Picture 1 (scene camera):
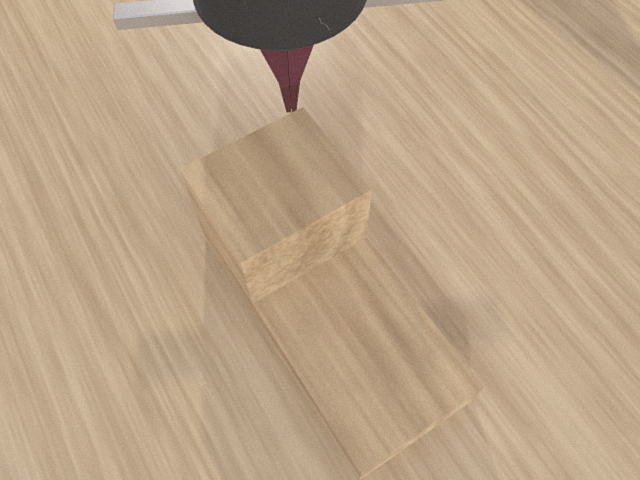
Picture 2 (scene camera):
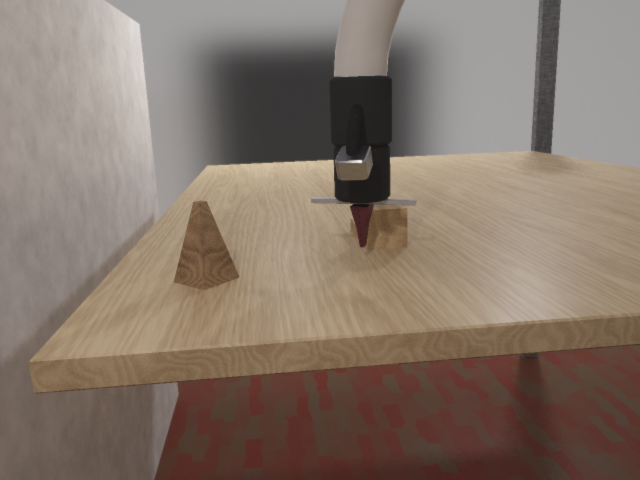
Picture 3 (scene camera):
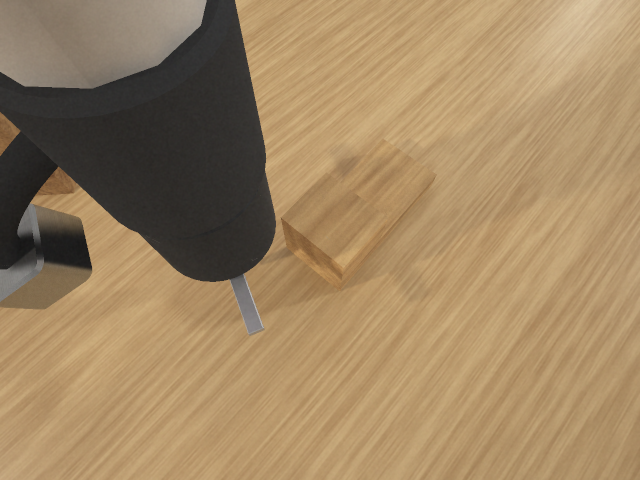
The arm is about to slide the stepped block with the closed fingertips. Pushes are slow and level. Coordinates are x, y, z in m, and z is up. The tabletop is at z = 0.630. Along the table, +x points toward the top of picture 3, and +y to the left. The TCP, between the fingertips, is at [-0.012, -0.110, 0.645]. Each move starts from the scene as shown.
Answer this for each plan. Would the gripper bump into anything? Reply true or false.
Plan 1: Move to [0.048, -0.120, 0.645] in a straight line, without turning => false
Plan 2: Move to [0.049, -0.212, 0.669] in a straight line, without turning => true
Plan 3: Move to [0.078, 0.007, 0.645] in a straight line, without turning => false
